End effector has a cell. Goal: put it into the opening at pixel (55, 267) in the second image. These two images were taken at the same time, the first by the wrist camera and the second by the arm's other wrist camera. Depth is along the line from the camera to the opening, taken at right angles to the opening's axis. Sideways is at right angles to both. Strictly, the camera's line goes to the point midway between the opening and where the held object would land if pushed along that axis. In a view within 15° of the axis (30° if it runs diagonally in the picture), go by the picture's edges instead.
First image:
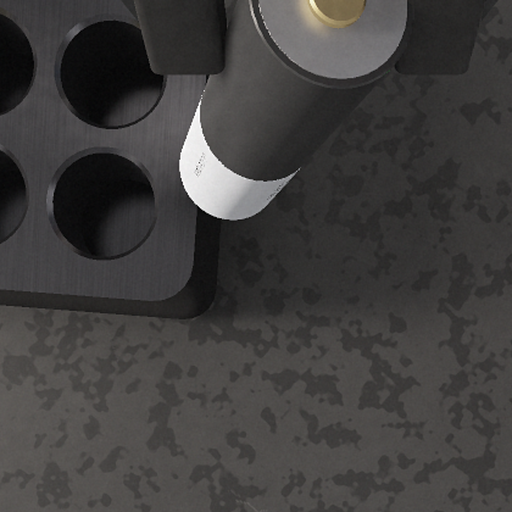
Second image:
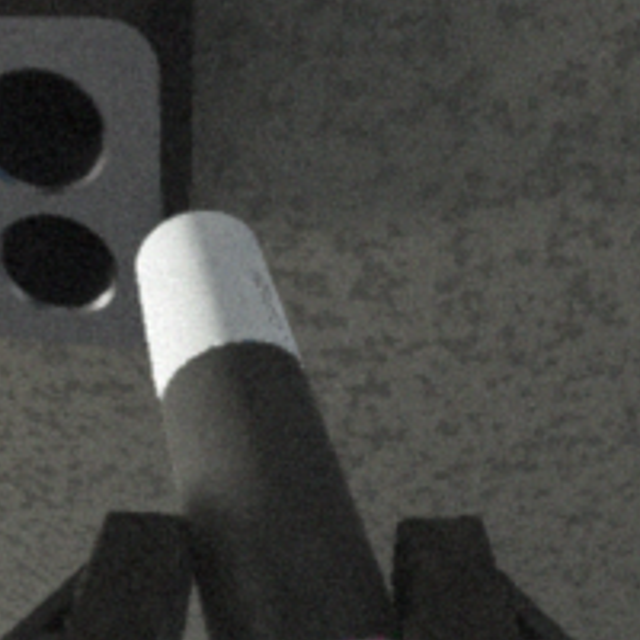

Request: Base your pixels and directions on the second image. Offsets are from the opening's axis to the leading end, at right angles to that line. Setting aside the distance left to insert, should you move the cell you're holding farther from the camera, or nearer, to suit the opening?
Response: Farther
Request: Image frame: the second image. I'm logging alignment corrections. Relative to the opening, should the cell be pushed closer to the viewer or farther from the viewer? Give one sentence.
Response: It should be pushed farther from the viewer.
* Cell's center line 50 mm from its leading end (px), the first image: [298, 57]
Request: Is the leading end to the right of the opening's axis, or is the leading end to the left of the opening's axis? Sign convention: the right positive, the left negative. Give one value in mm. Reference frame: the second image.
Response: 21.2
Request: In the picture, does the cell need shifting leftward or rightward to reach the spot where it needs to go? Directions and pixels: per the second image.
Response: It needs shifting leftward.
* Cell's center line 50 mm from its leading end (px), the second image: [279, 552]
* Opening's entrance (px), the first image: [102, 203]
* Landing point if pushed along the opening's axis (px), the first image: [232, 176]
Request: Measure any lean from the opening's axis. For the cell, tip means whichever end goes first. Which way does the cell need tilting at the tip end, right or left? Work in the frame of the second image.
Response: Right
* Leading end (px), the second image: [198, 261]
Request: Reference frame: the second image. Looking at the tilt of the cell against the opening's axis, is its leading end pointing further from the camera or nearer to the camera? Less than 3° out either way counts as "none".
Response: Further
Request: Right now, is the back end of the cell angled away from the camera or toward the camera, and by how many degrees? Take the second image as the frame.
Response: Toward the camera, 5.9 degrees
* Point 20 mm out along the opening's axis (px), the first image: [71, 174]
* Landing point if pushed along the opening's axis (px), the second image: [201, 242]
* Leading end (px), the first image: [229, 170]
